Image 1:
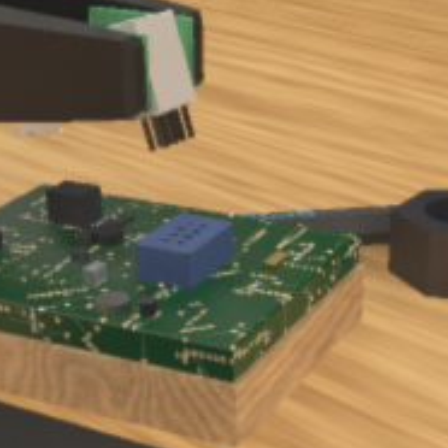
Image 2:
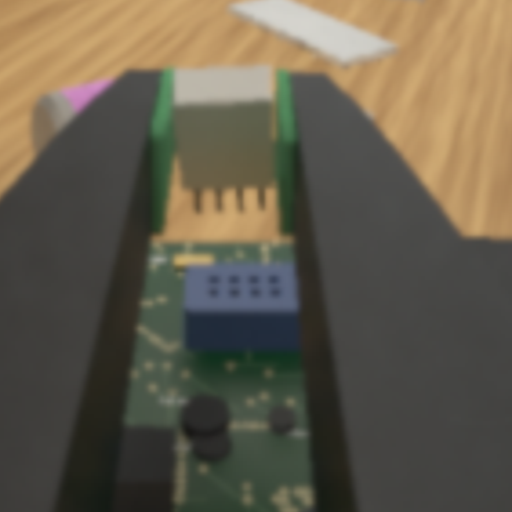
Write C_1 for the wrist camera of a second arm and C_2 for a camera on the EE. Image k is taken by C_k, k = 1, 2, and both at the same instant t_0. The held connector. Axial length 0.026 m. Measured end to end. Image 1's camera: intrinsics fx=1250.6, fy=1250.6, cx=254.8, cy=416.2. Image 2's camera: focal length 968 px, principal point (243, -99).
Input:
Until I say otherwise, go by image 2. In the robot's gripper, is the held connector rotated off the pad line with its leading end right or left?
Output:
right

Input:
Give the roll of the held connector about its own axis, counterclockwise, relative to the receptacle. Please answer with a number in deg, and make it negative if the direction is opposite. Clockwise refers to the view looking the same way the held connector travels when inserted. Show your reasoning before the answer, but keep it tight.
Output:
Across its leading end, its midline runs from (195, 202) to (265, 200)
Matched to the receptacle, that would run from (195, 203) to (265, 199)
So it's rolled about 1° clockwise
Answer: -1

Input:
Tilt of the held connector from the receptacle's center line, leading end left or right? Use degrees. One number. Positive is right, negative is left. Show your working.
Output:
Leading end at (230, 201)
20 mm back along its center line: (223, 112)
If it were straight, that would be at (232, 89)
The difference has a component of 7.7 px left
At about 6.28 px/mm, that's 7.7 / 6.28 = 1.2 mm
Its back end leans asin(1.2 / 20) = 3° that way, so its leading end points right
Answer: 3

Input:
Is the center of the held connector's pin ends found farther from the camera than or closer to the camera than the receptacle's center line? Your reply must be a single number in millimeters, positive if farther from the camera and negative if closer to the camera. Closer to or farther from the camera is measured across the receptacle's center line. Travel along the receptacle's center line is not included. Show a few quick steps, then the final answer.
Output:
Image 2: leading end at (230, 201), receptacle at (244, 285)
Image 1: leading end at (172, 144), receptacle at (184, 232)
Let g be the gap along the axis, d the offset away from image 2's camera, and s the offset to the right in image 2
s ≈ -2.6 mm
In image 2 it looks 12.9 mm out along the axis: 0.83 g + 0.56 d = 12.9
In image 1 it looks -1.9 mm across the axis (right is positive): 0.86 d - 0.51 s = -1.9
Solving: g = 18.1 mm, d = -3.8 mm
Answer: -3.8

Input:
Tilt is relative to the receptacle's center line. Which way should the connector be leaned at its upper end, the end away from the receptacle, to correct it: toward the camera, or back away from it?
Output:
Back away from it

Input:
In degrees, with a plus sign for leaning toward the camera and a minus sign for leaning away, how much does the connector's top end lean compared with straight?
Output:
+19°

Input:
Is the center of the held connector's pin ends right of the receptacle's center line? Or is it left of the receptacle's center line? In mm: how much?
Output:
2.6 mm left

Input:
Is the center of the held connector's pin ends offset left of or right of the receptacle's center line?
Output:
left
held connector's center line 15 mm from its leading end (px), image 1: (152, 72)
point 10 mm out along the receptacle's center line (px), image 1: (183, 187)
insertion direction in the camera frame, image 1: [0.01, 0.87, 0.49]
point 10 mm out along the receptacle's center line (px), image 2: (245, 233)
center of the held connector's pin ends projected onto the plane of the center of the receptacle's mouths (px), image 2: (228, 298)
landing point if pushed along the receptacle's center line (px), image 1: (175, 225)

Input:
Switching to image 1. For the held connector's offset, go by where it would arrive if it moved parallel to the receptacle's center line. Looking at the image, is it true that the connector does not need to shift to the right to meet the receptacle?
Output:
No

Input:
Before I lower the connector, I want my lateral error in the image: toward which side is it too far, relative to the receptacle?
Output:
The left.
